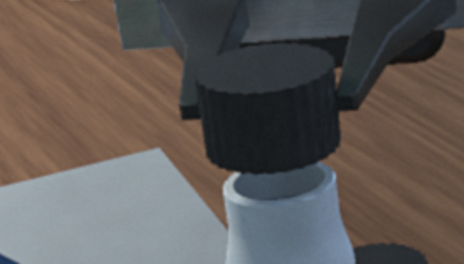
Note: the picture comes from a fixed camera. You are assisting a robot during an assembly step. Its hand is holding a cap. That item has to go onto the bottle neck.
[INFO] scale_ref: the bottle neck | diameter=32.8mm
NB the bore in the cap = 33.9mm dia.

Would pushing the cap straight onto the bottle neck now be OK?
Not yet. Move the cap 1.1 mm further from the camera. Then slide it straight on.
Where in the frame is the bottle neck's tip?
(278, 180)
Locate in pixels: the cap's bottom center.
(273, 145)
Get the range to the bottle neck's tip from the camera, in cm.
41.9 cm
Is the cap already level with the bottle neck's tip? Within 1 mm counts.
no
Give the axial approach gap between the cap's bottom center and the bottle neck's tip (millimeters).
11.2 mm
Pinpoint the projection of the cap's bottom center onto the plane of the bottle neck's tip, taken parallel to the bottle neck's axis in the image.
(278, 182)
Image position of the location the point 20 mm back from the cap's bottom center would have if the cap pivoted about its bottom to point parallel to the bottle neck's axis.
(264, 79)
